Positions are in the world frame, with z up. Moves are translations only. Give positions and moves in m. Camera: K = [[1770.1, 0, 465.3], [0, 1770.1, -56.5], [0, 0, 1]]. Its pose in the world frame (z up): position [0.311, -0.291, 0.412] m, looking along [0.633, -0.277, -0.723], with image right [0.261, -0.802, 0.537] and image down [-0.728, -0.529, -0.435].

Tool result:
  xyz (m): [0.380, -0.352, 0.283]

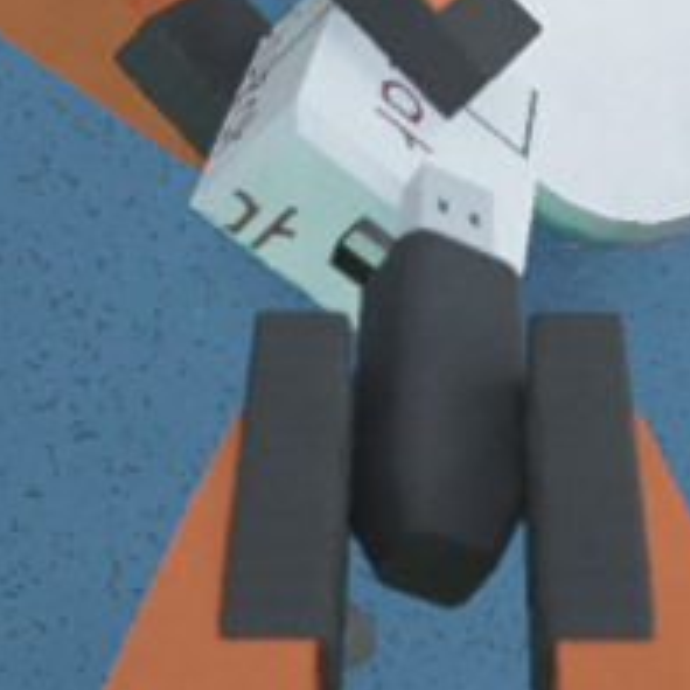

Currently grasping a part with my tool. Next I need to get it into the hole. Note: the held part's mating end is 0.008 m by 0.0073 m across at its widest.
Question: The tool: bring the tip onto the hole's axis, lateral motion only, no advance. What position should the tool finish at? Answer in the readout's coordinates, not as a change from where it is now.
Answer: [0.376, -0.351, 0.273]
